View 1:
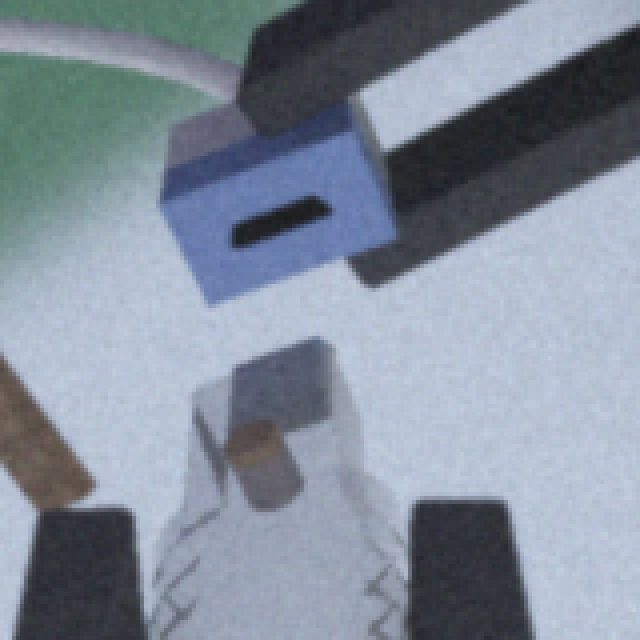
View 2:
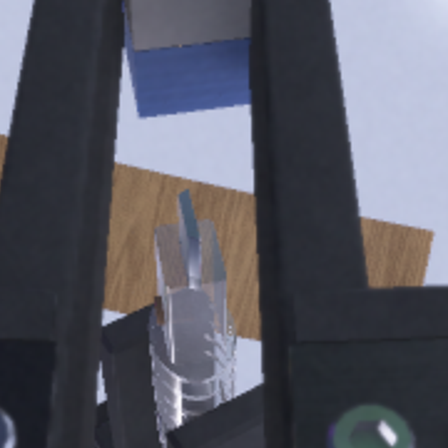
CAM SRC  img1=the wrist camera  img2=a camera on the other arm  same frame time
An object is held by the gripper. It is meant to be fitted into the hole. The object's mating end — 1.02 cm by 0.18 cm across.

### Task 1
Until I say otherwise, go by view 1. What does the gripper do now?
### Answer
It's lined up and straight, so slide it straight in.
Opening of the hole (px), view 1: x=278, y=221
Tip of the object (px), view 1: x=279, y=358
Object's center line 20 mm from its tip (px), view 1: x=278, y=480
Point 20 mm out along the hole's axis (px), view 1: x=278, y=307
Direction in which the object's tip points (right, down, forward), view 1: [-0.02, -0.65, 0.76]
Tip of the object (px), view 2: x=188, y=213
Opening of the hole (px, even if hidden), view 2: x=180, y=54
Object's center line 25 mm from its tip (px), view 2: x=191, y=317
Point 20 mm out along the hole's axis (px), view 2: x=184, y=169
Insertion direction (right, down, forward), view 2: [-0.01, -0.82, -0.57]
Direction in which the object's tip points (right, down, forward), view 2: [-0.01, -0.82, -0.57]
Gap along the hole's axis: 29 mm
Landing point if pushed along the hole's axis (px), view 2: x=183, y=53
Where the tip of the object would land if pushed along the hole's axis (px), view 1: x=279, y=224
